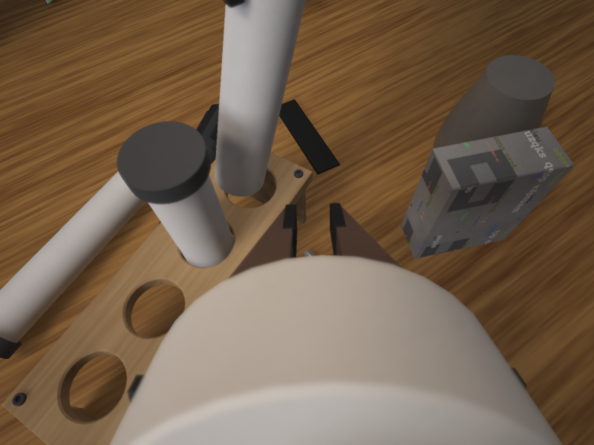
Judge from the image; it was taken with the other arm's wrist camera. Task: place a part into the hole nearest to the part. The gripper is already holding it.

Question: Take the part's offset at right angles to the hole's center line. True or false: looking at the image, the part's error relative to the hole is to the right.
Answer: False
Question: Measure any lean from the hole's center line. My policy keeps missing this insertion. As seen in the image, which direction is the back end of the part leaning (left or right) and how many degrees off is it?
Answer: Right, 14 degrees
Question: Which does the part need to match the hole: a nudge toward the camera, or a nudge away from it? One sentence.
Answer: It needs a nudge toward the camera.
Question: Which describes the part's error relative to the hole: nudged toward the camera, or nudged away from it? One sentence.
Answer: It's nudged away from the camera.
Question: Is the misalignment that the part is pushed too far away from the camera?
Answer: Yes
